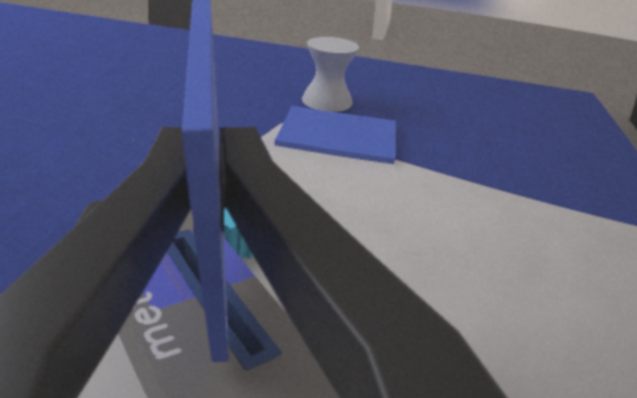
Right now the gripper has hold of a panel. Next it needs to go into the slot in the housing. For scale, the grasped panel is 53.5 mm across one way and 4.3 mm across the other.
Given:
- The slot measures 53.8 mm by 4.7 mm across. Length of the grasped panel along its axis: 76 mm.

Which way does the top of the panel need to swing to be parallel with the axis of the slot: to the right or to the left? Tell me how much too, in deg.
Right, 4 degrees
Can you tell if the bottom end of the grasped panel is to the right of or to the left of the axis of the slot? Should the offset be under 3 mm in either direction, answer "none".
none
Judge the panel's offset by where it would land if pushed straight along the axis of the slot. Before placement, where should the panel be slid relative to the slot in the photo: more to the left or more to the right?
It should be slid more to the left.
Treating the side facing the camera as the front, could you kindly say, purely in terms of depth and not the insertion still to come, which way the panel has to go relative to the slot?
Toward the back
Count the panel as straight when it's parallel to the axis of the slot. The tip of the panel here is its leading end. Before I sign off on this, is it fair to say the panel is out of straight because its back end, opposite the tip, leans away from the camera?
No
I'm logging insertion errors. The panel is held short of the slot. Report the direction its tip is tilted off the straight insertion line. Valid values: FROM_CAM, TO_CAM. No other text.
FROM_CAM
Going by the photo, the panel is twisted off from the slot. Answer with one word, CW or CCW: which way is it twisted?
CW
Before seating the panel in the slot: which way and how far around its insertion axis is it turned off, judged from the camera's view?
clockwise 26°
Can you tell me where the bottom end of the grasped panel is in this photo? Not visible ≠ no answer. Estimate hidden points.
(218, 281)
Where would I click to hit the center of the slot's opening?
(213, 289)
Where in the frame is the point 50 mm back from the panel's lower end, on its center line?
(208, 153)
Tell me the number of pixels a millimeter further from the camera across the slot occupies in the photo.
2.4
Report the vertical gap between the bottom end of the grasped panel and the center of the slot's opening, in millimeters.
6.8 mm
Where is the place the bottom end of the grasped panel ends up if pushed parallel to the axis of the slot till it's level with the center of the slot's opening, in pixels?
(217, 296)
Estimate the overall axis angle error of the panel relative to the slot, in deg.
9 degrees
